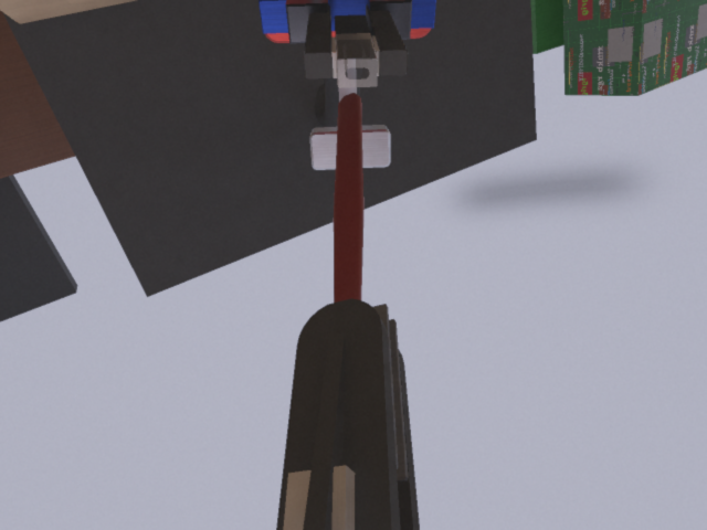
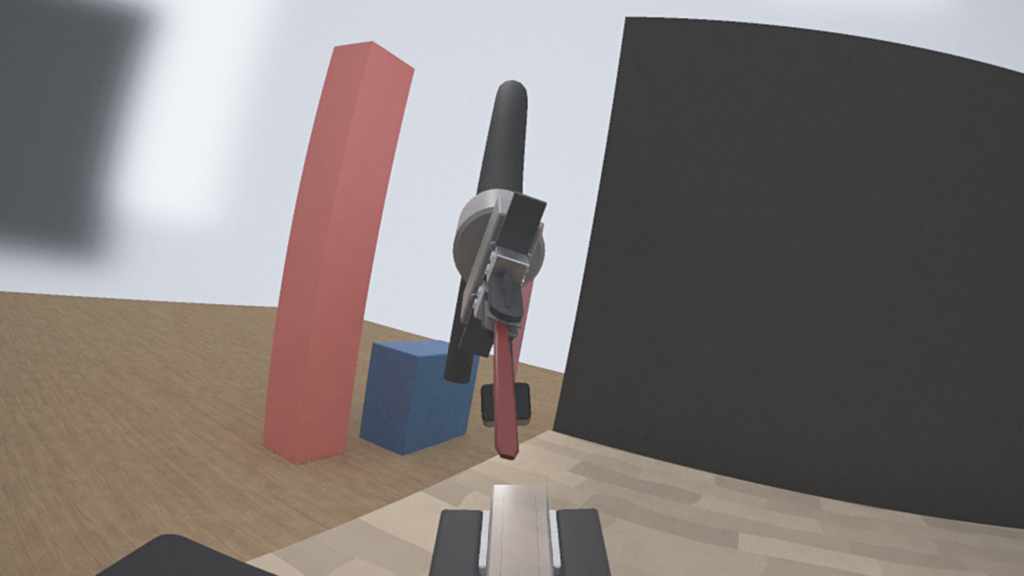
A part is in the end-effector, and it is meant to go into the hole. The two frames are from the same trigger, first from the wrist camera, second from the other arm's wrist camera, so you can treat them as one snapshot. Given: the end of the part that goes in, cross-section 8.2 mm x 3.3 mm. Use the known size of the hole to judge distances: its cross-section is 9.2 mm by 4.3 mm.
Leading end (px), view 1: (349,96)
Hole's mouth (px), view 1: (357,73)
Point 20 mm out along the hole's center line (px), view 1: (360,92)
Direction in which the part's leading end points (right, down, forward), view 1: [0.00, -0.74, 0.67]
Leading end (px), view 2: (507,457)
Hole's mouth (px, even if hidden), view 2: (519,499)
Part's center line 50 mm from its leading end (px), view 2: (503,376)
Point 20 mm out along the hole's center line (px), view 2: (519,461)
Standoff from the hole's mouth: 21 mm
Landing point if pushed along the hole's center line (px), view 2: (506,497)
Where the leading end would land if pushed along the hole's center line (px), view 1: (347,75)
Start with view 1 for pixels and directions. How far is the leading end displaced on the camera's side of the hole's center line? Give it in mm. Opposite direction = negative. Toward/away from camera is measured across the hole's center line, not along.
0
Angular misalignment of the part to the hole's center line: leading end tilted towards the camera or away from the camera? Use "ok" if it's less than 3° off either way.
Towards
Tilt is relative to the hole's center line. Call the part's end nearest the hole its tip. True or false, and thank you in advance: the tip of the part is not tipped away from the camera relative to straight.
True
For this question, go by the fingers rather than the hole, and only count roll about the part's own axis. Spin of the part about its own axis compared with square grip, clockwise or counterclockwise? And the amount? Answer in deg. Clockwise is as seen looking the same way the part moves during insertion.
0°
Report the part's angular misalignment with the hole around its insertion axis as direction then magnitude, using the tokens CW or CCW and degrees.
CCW 20
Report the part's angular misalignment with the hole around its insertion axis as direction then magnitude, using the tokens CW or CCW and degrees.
CCW 20
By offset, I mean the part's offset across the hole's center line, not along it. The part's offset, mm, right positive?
-4 mm
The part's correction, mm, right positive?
4 mm
